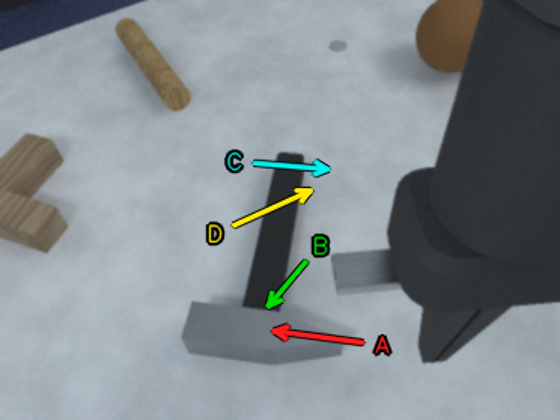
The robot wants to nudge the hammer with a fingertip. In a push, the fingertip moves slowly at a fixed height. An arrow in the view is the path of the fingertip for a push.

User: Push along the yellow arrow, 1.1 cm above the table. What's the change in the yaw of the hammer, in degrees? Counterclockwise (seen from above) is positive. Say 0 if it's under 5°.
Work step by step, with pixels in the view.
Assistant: The push goes from (233, 225) to (310, 191).
In the view, it goes mostly right.
The center of mass is at (252, 324).
The push's line passes above the center of mass.
Pushing right, above the center of mass, turns it clockwise.
Answer: -18
